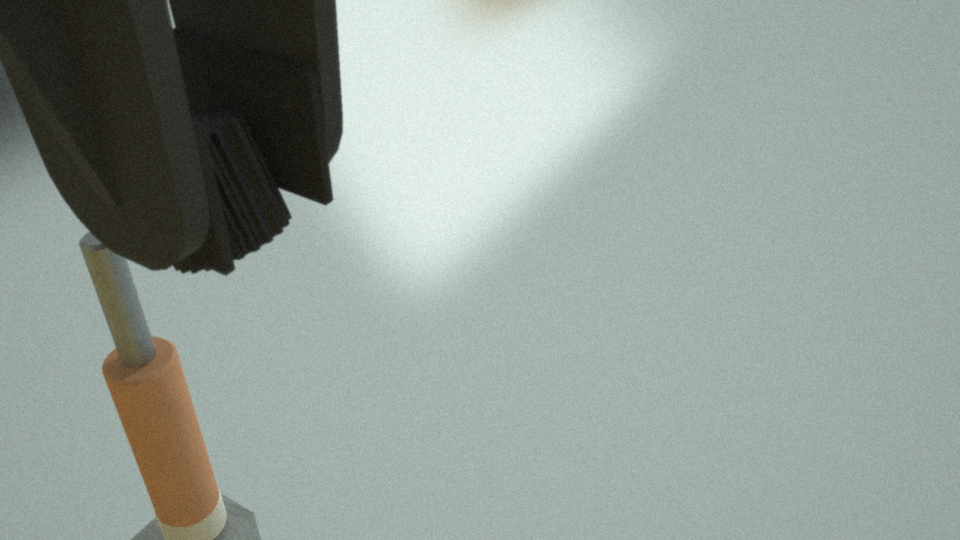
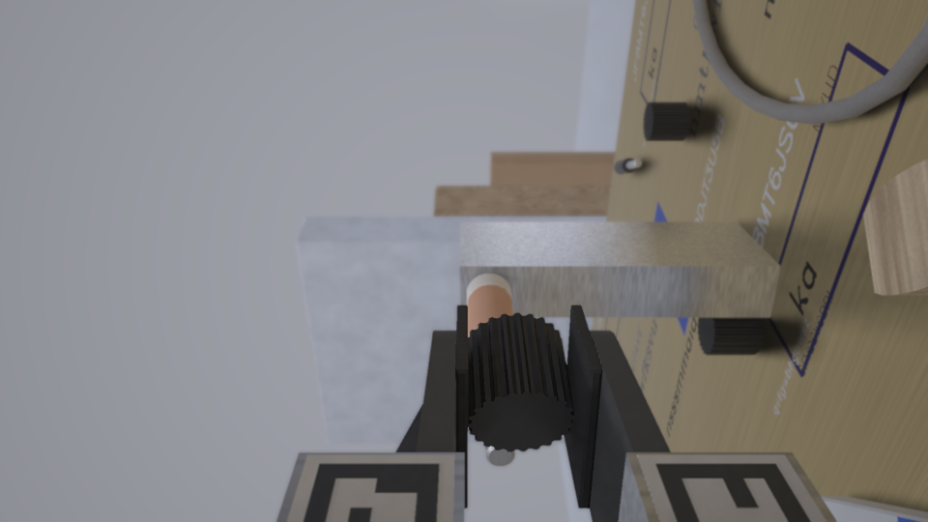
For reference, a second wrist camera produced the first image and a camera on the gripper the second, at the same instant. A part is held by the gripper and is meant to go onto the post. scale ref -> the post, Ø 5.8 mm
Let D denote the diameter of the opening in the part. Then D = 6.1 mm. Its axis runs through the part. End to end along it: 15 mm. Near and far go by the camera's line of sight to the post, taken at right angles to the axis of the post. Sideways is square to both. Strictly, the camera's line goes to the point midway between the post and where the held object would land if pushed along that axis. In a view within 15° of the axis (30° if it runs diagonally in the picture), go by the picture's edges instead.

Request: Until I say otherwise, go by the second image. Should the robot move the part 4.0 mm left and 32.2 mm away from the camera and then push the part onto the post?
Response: No. Swing the part's back end 20° toward the camera, pivoting on its leading end. Then make that move, and guide it straight on.
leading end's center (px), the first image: (233, 240)
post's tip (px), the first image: (98, 236)
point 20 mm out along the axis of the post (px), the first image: (58, 118)
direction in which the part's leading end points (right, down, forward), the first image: [0.31, 0.84, 0.45]
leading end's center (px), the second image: (513, 345)
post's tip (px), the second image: (500, 457)
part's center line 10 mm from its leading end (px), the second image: (518, 396)
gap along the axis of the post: 11.7 mm
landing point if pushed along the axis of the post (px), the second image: (508, 311)
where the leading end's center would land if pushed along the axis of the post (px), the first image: (248, 310)
